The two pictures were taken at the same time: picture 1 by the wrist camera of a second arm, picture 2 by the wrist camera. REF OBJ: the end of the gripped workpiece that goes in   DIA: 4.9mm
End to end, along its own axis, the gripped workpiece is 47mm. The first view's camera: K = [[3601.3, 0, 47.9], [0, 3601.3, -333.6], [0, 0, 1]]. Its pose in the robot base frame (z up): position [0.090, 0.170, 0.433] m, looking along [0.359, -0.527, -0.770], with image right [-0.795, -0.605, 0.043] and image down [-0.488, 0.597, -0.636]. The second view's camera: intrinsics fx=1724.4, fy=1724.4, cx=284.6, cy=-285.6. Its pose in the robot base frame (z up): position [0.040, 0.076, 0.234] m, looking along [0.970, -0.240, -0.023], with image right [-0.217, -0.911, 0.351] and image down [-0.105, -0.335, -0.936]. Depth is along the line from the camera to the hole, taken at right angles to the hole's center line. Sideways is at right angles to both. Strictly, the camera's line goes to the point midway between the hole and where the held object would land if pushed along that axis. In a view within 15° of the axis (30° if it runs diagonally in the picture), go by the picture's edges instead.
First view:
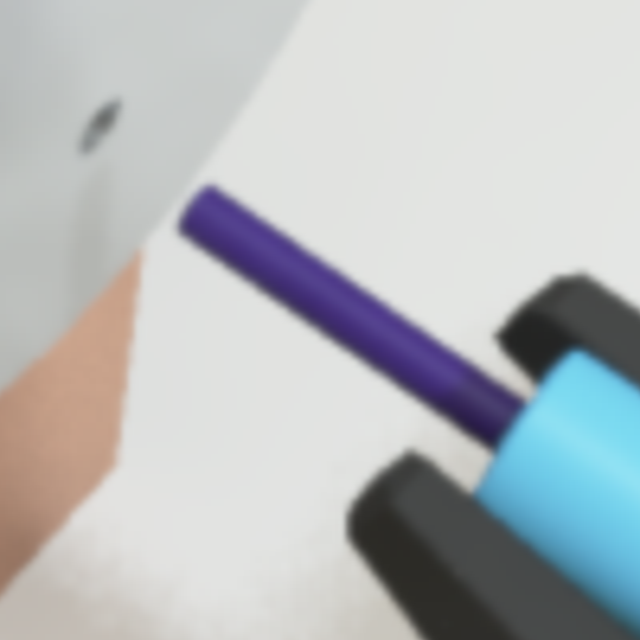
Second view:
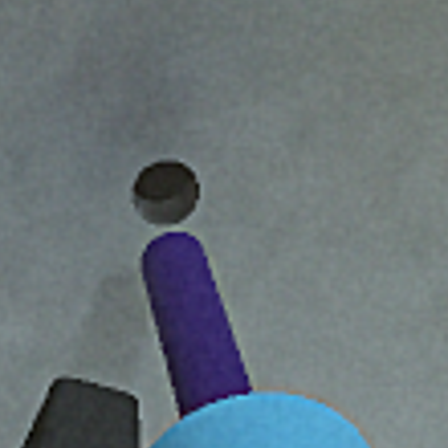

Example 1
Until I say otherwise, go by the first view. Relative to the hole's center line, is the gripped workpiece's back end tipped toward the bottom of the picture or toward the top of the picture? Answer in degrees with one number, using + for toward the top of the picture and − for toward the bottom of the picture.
1
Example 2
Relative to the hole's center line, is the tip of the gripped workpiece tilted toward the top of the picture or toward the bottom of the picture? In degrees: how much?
1 degree down
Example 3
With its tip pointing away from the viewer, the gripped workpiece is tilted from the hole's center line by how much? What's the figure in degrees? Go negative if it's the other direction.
-5
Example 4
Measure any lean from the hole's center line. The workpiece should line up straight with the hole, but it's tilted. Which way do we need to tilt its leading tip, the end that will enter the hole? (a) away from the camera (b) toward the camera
a
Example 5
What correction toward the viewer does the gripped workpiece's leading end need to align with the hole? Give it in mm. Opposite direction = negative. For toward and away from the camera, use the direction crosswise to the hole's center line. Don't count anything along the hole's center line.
1
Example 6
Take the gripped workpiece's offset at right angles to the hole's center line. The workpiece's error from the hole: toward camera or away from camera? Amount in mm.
Away from camera, 1 mm.
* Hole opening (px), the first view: (99, 127)
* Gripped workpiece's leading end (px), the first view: (191, 206)
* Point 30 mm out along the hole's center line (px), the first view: (407, 349)
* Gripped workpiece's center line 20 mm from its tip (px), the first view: (404, 354)
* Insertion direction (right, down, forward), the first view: [-0.77, -0.51, 0.38]
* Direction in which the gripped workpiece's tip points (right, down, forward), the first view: [-0.80, -0.52, 0.30]
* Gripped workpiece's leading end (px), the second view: (172, 259)
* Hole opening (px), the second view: (166, 193)
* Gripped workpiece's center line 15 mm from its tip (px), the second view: (205, 368)
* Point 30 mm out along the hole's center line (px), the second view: (221, 368)
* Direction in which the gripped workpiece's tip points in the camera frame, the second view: [-0.21, -0.17, 0.96]
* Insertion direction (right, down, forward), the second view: [-0.18, -0.09, 0.98]
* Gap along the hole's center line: 9 mm
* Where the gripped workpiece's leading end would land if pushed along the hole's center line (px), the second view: (158, 212)
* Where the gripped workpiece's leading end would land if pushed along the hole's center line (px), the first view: (98, 138)
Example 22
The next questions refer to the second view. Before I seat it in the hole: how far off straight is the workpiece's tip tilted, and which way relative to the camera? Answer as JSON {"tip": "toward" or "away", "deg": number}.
{"tip": "toward", "deg": 5}
